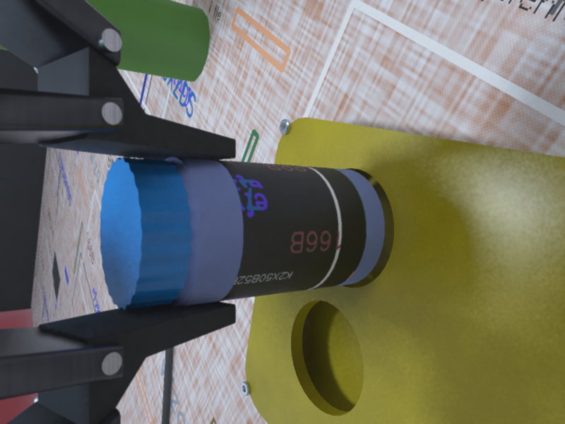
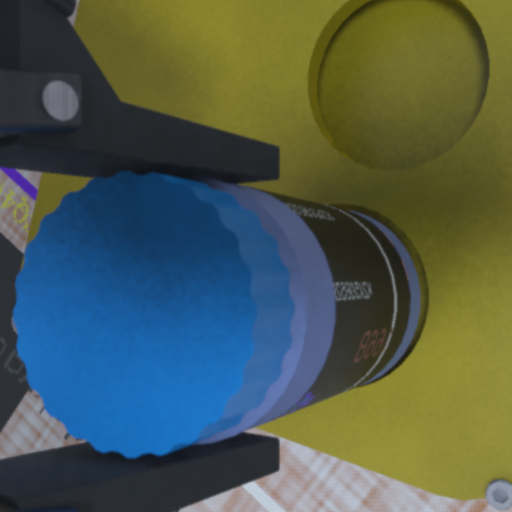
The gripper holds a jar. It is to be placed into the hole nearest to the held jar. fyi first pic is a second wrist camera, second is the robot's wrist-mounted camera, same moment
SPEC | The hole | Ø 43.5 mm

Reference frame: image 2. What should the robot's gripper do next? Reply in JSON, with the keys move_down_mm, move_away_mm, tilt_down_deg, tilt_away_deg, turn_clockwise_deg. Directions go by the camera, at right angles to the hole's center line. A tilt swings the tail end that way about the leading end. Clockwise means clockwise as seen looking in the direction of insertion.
{"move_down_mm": -0.5, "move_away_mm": 0.0, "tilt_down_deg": 0, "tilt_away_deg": 0, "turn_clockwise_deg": 0}
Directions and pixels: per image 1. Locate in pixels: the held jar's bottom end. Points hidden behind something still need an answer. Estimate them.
[345, 226]
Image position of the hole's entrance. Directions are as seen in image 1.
[347, 227]
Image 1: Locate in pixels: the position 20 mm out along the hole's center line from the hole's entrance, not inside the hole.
[304, 229]
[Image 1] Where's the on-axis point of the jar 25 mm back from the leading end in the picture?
[289, 228]
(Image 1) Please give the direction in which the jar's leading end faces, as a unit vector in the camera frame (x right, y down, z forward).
[0.82, 0.00, 0.58]
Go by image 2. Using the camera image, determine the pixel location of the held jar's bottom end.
[336, 298]
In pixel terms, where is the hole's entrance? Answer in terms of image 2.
[338, 296]
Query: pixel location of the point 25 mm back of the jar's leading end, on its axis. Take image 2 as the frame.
[292, 302]
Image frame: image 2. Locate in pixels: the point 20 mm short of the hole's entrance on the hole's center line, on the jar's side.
[305, 298]
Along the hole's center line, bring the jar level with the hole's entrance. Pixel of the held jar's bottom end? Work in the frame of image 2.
[338, 298]
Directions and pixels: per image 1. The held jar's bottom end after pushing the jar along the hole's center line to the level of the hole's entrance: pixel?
[347, 226]
